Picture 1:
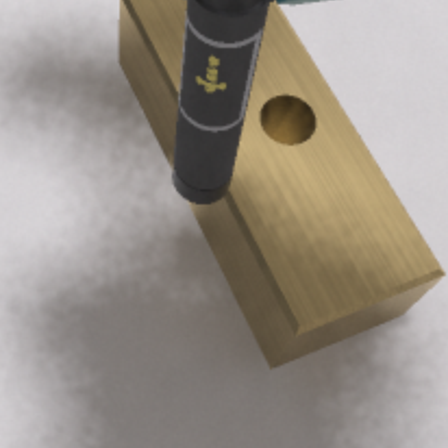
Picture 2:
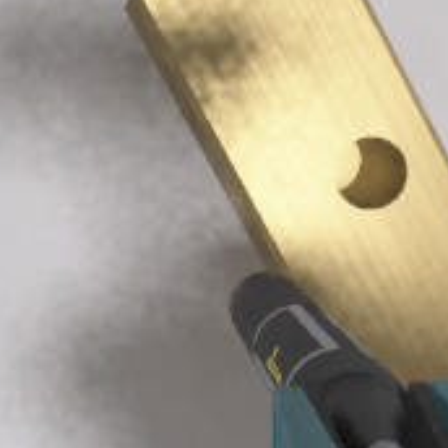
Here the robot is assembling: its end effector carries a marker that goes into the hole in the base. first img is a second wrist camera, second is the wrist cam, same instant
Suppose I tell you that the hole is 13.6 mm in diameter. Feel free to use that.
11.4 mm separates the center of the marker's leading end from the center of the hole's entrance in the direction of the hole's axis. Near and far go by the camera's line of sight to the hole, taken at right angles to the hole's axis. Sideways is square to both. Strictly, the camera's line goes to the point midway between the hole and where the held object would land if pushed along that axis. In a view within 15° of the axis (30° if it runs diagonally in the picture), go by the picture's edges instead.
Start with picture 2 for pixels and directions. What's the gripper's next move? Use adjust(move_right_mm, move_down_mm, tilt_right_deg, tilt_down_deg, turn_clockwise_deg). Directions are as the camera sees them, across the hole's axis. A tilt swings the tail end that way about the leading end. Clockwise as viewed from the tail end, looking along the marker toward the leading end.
adjust(20.5, -22.8, 2, 2, 0)
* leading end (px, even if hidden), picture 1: (201, 179)
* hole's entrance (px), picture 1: (287, 119)
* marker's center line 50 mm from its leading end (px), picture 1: (217, 69)
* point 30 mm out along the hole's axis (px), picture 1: (310, 61)
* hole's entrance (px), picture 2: (370, 173)
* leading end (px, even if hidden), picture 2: (265, 306)
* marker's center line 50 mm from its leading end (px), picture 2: (312, 366)
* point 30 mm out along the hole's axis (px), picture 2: (417, 187)
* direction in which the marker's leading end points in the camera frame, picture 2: [0.04, -0.12, 0.99]
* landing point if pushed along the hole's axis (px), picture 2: (256, 295)
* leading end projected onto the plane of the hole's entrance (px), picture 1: (196, 197)
